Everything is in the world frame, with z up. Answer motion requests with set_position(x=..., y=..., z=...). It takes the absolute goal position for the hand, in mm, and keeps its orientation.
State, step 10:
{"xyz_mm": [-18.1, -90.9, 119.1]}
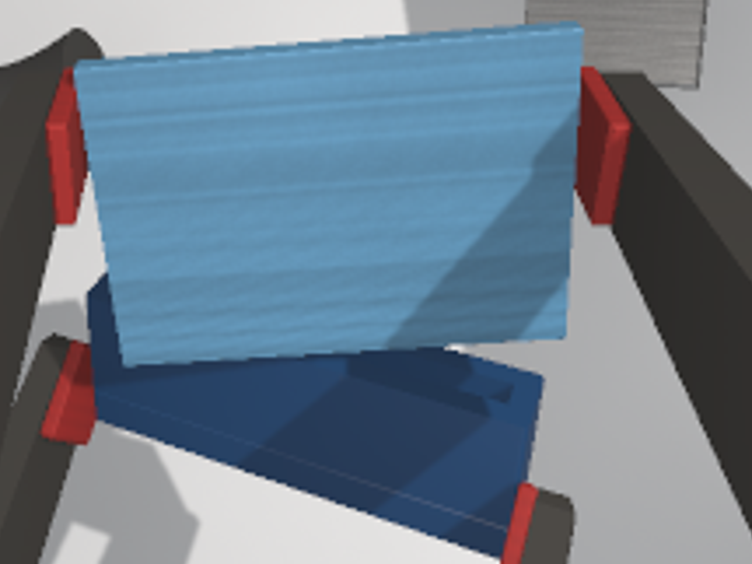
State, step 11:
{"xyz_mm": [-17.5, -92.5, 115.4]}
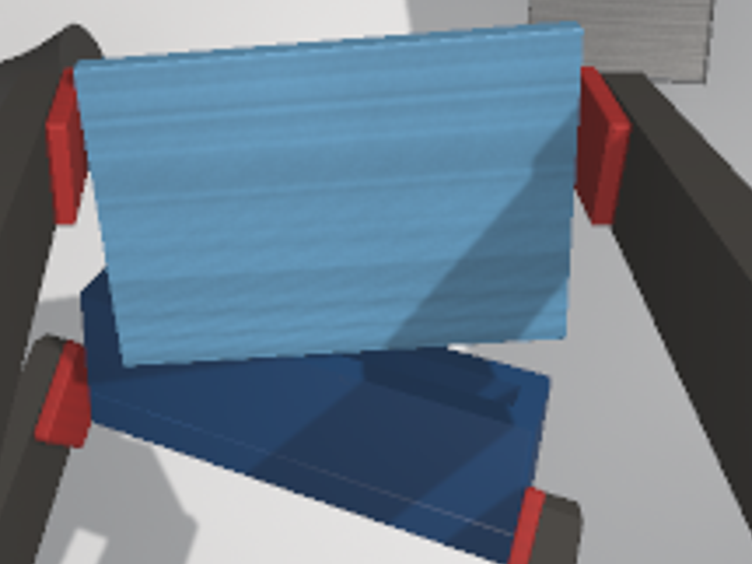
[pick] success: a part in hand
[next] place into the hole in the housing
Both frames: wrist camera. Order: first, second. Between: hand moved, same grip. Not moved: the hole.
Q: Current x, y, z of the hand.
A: [-17.5, -92.5, 115.4]
